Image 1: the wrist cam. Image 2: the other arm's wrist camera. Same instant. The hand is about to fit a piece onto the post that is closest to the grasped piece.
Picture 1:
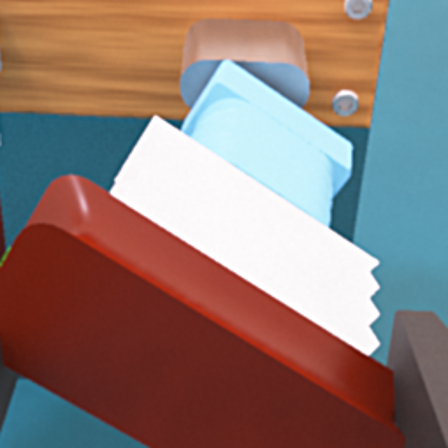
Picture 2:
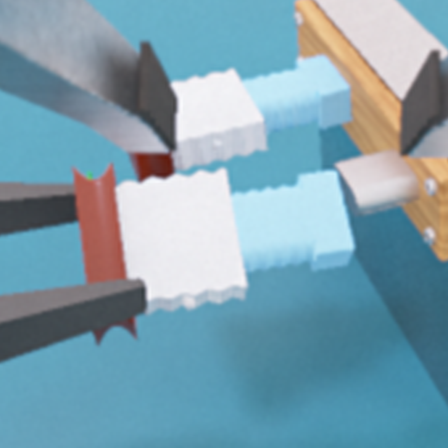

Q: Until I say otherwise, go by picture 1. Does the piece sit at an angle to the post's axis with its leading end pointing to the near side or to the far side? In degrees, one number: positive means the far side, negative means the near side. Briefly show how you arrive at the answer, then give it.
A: If it were straight, the piece would be seen about 25° from end-on
It's seen about 22° from end-on
Its tail end leans 25 - 22 = 3° to the near side, so its leading end points to the far side
=> +3
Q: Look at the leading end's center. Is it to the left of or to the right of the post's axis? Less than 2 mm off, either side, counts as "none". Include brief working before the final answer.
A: Leading end at (268, 134), post at (244, 88)
Gap along the axis ≈ 3.0 mm
Pushed straight on, it lands at (267, 126)
Its miss has a component of 21.8 px right
Scale that way ≈ 6.01 px/mm
Offset = 21.8 / 6.01 = 3.6 mm
=> right
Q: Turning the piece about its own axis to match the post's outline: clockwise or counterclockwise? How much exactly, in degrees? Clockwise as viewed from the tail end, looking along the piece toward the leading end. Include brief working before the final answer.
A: Across its leading end, its midline runs from (203, 91) to (330, 176)
Matched to the post, that would run from (192, 127) to (344, 141)
So it's rolled about 30° clockwise
=> counterclockwise, 30 deg
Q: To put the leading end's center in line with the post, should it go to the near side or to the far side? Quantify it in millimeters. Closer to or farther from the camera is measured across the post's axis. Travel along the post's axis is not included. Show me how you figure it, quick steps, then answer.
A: Picture 1: leading end at (268, 134), post at (244, 88)
Picture 2: leading end at (342, 217), post at (345, 190)
Let g be the gap along the axis, d the offset away from picture 1's camera, and s the offset to the right in picture 1
s ≈ 3.6 mm
In picture 1 it looks 7.3 mm out along the axis: 0.38 g + 0.92 d - 0.03 s = 7.3
In picture 2 it looks 3.0 mm out along the axis: 0.96 g + 0.14 d - 0.23 s = 3.0
Solving: g = 3.0 mm, d = 6.8 mm
=> near side, 6.8 mm
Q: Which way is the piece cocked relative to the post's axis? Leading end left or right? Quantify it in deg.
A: right, 6 deg
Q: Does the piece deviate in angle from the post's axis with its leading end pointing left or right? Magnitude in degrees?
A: right, 6 deg
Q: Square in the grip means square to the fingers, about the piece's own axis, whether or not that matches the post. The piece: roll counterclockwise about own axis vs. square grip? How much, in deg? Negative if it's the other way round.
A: -30
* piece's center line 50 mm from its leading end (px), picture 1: (233, 286)
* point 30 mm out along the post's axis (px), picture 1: (245, 174)
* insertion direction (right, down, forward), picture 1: [0.02, -0.64, 0.76]
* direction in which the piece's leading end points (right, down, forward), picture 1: [0.14, -0.59, 0.79]
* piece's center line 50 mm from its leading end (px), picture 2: (172, 242)
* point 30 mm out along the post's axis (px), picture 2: (248, 215)
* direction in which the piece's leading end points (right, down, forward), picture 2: [0.97, -0.14, 0.18]
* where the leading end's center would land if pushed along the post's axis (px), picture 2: (351, 215)
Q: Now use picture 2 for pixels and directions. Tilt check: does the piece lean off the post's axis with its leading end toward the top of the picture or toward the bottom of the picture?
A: down
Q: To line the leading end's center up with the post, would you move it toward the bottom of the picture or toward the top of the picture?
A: up
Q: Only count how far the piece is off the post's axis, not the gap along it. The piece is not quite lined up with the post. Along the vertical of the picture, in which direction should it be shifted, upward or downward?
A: Upward
